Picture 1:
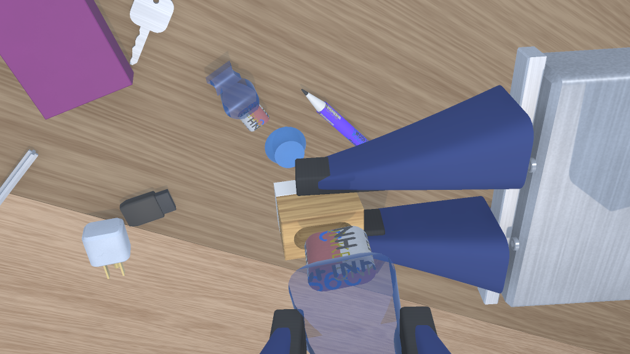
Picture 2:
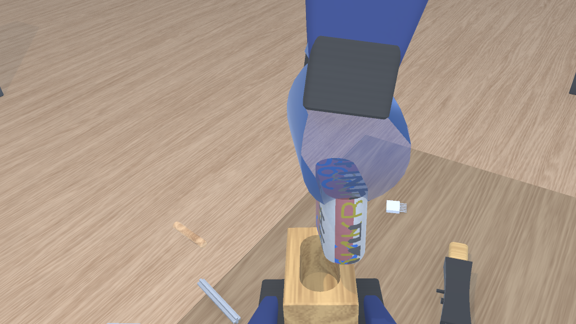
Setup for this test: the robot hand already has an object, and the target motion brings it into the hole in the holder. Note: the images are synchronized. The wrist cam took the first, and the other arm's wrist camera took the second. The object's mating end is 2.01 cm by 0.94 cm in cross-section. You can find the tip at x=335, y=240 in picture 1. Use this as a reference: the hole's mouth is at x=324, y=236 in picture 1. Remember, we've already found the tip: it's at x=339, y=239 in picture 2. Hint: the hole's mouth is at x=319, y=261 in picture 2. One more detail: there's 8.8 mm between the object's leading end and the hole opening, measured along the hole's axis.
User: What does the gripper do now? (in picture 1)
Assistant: Tilt the object's rear end 5° right and 2° farther from the camera, pivoting on its tip. Roll it 8° clockwise, as seen from its rear end. Shift the object 3 mm left and 4 mm farther from the camera. Then push it straight in.

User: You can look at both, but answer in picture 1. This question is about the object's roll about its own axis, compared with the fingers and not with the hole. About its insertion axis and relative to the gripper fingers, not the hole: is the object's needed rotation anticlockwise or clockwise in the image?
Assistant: clockwise

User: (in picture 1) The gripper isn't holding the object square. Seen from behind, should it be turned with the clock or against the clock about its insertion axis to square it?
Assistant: It should be turned with the clock.

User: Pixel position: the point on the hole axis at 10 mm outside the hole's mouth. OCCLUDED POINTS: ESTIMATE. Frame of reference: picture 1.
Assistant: x=329, y=255

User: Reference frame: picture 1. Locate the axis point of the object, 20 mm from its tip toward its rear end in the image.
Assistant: x=343, y=284

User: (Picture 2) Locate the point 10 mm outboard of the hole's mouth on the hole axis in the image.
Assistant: x=318, y=229

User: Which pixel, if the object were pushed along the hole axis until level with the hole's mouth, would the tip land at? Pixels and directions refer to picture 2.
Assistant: x=339, y=267

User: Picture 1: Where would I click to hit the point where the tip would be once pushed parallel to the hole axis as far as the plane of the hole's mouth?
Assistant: x=330, y=223
